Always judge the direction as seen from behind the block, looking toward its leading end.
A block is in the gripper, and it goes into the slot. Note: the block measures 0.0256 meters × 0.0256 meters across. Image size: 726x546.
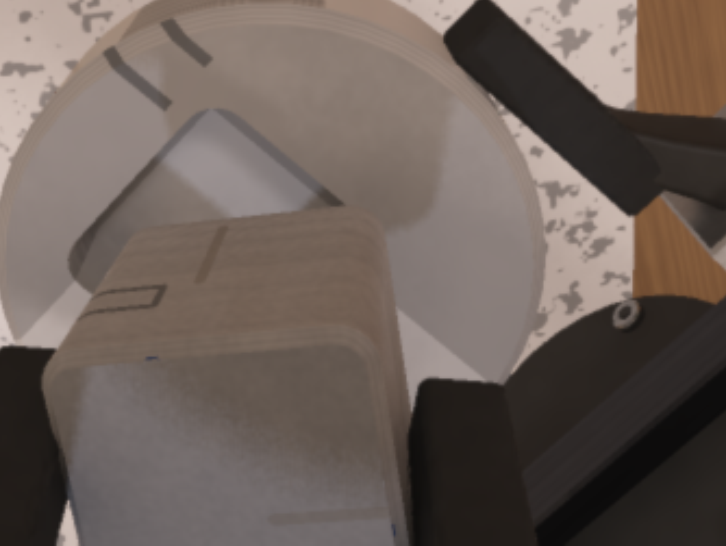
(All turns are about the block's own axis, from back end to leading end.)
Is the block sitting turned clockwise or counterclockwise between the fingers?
Counterclockwise
